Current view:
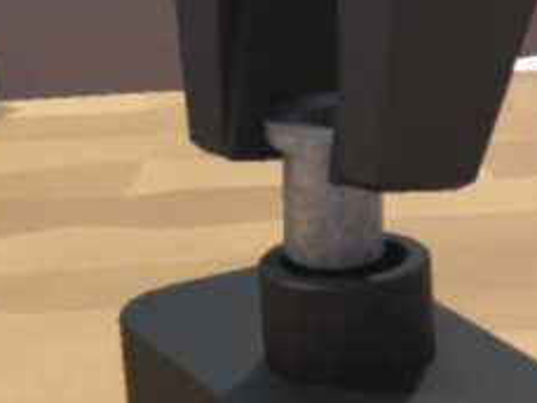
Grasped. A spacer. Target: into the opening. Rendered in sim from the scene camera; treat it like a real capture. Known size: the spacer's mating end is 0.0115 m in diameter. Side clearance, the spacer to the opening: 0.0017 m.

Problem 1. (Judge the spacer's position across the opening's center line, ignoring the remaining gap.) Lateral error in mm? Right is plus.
-1.1 mm

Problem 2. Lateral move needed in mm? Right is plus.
1.1 mm

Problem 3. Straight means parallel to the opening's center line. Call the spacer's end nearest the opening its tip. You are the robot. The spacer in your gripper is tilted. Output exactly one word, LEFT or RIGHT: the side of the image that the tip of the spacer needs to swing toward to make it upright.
RIGHT

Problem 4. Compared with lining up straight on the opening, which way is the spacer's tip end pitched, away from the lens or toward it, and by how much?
Away from the lens, 4°

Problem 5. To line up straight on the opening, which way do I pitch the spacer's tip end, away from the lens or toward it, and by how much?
Toward the lens, 4°

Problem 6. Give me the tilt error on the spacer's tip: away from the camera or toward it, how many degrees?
Away from the camera, 4°
